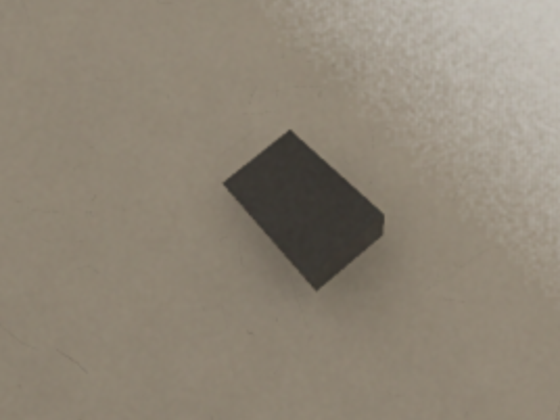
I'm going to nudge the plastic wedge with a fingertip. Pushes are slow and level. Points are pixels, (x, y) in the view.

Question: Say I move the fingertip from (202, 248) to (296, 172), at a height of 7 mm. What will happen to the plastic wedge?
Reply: It slides, and turns clockwise by about 50° (seen from above).
